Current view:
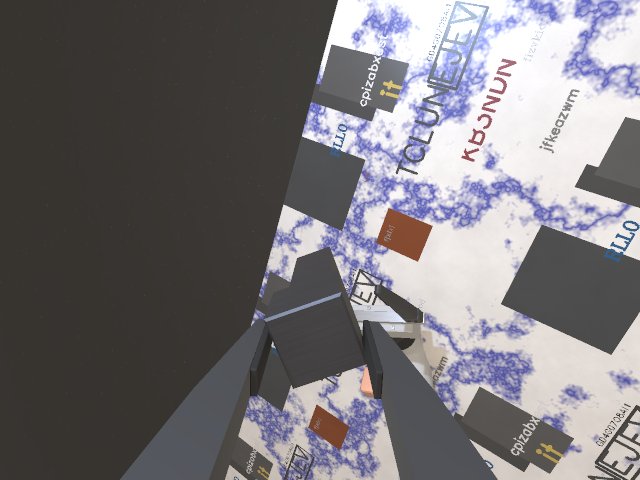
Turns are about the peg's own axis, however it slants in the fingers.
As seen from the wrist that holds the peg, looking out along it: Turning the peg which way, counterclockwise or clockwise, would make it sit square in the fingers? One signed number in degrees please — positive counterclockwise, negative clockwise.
-22

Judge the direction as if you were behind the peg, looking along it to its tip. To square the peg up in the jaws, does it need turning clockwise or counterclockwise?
clockwise

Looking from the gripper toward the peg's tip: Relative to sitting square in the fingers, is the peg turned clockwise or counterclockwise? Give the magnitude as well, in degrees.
counterclockwise, 22 deg

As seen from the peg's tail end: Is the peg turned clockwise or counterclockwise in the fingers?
counterclockwise
